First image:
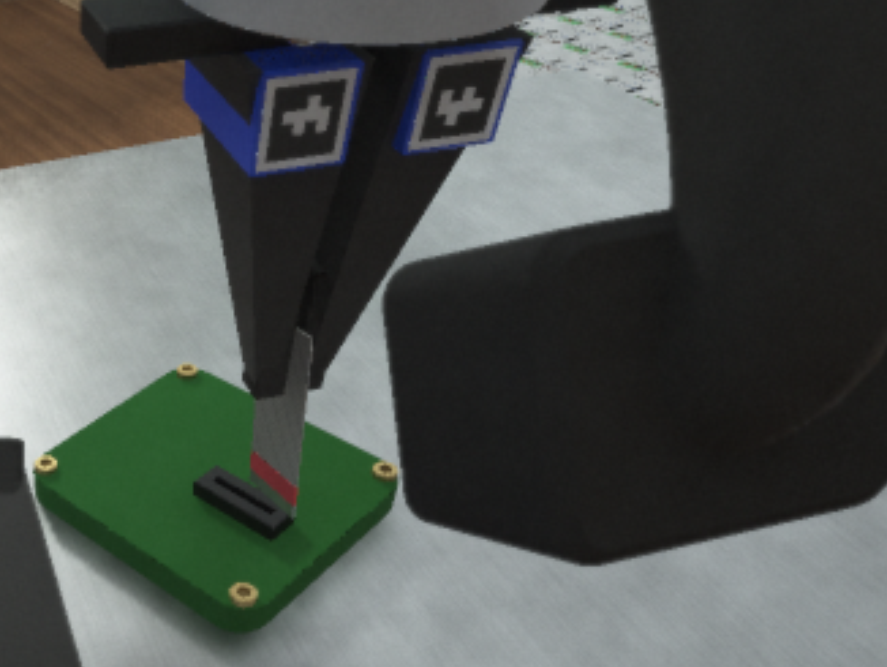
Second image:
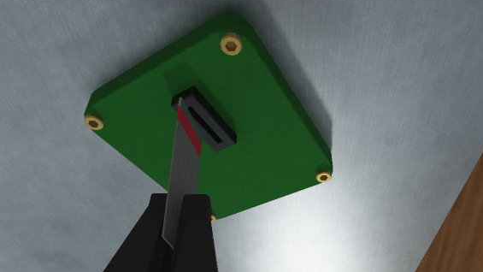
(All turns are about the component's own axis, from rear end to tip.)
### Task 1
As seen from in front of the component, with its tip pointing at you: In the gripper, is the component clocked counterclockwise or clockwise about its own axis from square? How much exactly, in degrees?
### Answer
clockwise, 14 degrees
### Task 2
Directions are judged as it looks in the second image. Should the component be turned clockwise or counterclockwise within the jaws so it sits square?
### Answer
clockwise
